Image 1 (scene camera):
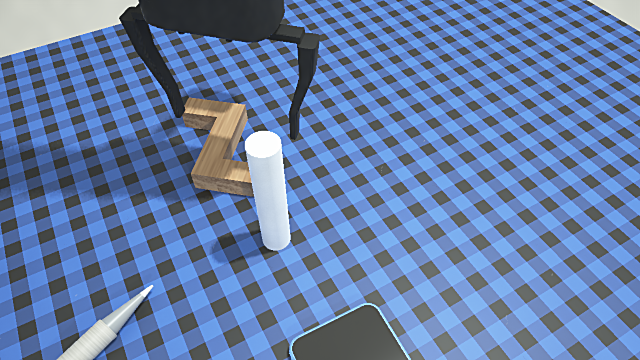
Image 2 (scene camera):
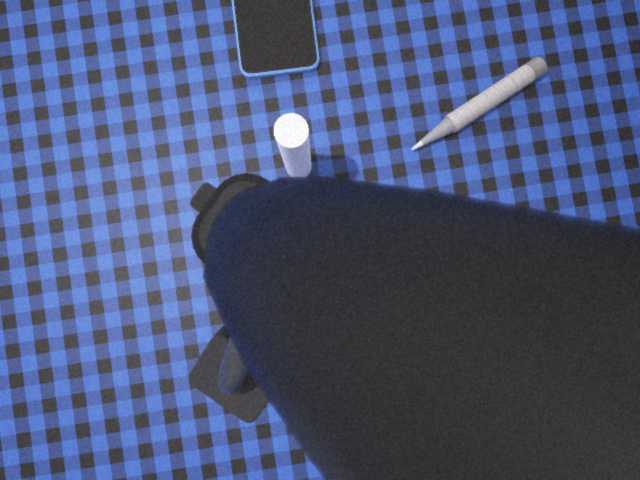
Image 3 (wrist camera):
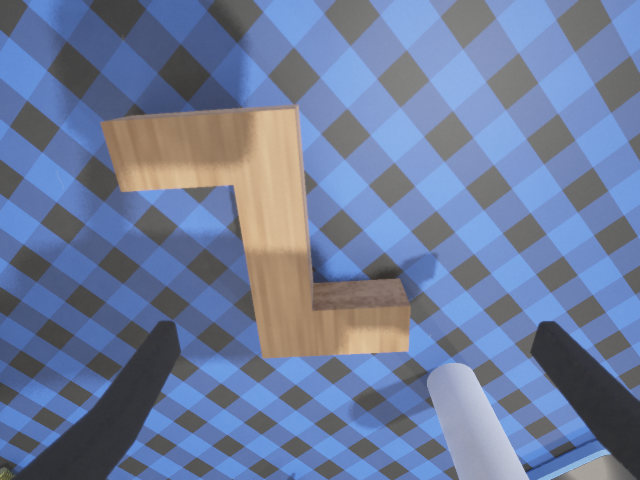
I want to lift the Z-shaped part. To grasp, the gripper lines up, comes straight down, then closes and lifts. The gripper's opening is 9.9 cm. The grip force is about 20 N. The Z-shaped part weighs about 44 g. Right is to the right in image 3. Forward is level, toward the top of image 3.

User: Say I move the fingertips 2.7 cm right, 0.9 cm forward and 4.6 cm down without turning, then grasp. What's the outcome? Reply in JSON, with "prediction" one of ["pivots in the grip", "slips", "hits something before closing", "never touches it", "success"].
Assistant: {"prediction": "hits something before closing"}

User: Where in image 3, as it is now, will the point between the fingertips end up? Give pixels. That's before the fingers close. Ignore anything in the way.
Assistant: (416, 240)

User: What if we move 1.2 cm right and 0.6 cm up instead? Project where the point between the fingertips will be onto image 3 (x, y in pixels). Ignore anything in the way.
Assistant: (404, 353)

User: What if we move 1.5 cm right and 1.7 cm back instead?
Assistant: (403, 382)

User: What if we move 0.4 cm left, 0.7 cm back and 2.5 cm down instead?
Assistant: (338, 308)

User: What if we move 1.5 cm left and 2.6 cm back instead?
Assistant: (305, 404)

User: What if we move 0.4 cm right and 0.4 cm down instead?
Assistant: (369, 328)

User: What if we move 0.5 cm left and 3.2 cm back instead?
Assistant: (337, 419)
